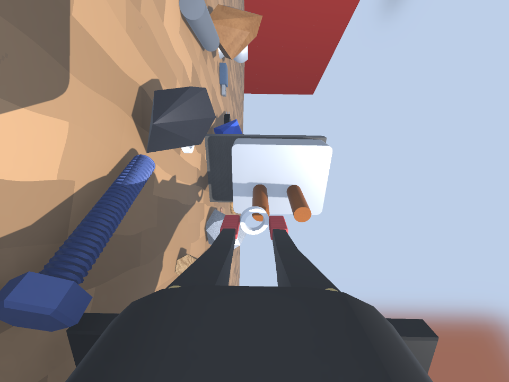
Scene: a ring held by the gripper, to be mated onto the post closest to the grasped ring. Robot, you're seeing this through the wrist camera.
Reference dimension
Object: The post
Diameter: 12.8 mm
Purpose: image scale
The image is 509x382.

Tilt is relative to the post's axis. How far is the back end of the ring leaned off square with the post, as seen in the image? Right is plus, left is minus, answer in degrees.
12.4°

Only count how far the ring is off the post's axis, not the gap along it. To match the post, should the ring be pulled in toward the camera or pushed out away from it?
Pushed out

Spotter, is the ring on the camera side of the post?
Yes

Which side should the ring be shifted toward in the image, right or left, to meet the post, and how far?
Right, 4.9 mm

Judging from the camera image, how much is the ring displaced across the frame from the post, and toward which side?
4.9 mm toward the left

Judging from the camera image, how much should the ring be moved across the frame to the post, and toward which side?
4.9 mm toward the right
